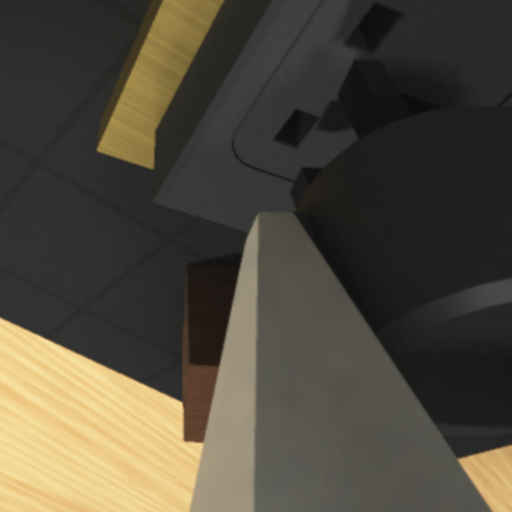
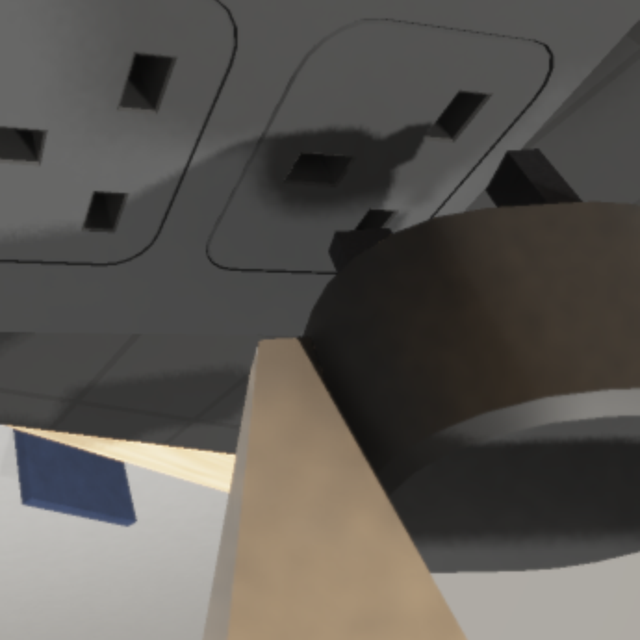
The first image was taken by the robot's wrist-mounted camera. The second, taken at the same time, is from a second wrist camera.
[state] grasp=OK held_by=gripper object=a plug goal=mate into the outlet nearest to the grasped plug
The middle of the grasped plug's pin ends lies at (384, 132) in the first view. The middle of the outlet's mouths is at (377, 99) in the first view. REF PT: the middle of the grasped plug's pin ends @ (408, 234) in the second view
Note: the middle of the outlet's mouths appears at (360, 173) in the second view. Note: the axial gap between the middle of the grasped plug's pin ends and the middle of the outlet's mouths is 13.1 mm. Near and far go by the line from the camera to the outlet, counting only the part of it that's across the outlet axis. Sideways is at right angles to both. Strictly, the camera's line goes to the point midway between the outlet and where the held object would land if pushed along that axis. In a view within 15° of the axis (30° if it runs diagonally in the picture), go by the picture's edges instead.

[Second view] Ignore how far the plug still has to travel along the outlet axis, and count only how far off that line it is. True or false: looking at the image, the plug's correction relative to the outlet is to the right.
False
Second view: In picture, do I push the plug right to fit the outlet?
No
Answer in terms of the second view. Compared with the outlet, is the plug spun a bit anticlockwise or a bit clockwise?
anticlockwise
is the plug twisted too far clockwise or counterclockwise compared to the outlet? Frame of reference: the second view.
counterclockwise
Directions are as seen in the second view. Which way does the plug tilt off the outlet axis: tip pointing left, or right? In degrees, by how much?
right, 3°
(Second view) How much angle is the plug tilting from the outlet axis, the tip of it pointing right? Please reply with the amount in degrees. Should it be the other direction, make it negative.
3
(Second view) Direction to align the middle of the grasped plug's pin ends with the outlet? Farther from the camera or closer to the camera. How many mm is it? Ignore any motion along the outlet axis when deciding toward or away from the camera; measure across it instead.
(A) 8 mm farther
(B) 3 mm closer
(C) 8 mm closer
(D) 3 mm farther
B
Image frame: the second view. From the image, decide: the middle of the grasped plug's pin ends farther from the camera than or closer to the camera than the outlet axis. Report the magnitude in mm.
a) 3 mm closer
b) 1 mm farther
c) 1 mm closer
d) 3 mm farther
d
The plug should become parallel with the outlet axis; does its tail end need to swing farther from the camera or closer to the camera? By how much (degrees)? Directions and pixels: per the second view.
farther, 8°
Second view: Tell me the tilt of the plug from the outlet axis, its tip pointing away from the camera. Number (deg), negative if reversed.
8
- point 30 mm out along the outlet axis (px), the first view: (424, 209)
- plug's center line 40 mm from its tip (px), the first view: (495, 340)
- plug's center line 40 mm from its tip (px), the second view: (531, 466)
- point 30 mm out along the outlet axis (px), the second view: (451, 315)
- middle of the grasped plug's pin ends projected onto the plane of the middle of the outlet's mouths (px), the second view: (372, 179)
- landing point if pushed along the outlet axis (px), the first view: (367, 90)
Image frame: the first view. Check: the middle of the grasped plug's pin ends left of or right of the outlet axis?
left
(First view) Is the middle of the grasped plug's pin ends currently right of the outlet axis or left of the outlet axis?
left
